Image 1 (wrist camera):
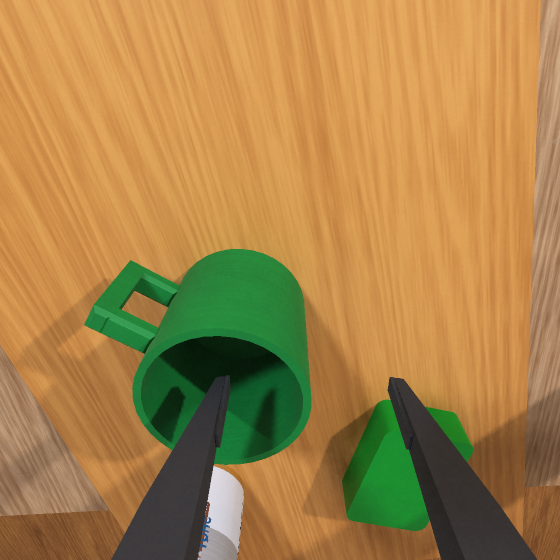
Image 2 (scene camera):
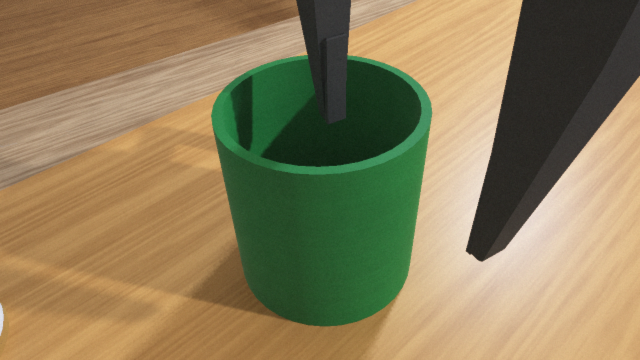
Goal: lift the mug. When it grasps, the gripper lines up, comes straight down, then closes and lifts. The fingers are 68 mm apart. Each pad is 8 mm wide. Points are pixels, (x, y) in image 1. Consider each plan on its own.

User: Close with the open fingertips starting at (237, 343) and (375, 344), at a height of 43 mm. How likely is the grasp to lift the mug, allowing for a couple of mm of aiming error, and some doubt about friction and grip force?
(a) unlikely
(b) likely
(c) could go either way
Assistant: b

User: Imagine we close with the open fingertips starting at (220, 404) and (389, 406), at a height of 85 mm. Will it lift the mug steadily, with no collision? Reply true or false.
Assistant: false

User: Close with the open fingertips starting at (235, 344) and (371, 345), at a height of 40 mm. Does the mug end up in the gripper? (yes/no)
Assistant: yes

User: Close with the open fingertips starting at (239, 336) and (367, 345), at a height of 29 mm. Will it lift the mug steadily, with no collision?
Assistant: Yes

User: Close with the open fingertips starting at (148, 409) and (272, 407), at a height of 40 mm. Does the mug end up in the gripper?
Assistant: No.

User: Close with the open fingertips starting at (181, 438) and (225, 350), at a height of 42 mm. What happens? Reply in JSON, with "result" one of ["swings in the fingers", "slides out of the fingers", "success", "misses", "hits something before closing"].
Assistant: {"result": "success"}

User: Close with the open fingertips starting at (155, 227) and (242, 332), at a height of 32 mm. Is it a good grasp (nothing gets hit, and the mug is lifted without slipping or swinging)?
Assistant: Yes

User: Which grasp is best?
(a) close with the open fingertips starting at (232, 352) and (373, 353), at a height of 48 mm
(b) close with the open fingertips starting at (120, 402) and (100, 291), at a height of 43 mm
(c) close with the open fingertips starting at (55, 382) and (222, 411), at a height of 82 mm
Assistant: (a)
